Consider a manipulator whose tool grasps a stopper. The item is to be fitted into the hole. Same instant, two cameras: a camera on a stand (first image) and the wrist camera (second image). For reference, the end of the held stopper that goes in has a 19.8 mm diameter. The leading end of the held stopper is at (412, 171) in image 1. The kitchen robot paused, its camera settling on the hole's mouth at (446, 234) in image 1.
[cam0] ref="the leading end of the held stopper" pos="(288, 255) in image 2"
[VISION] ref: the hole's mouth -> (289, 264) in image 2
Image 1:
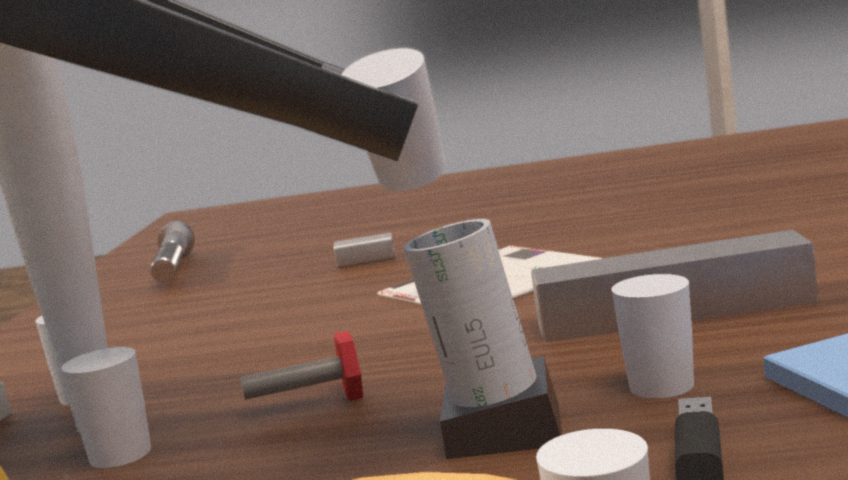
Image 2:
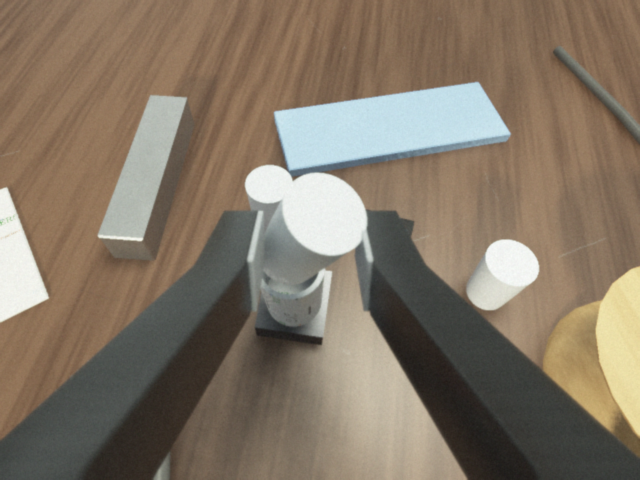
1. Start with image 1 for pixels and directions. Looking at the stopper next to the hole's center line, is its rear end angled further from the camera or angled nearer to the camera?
Nearer
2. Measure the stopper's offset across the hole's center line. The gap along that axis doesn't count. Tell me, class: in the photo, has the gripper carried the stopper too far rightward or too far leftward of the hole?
It has carried it too far leftward.
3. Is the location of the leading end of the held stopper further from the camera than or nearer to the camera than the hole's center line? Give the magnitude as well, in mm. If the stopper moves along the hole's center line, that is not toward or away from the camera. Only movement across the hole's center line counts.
Nearer, 0.4 mm
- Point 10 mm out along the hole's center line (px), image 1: (435, 198)
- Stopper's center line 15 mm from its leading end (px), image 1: (397, 121)
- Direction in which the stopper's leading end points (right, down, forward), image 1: [0.24, 0.82, 0.52]
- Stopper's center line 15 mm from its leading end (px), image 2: (305, 236)
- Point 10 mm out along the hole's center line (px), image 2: (288, 254)
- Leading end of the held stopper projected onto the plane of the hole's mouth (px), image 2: (290, 275)
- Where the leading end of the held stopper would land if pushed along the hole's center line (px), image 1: (433, 239)
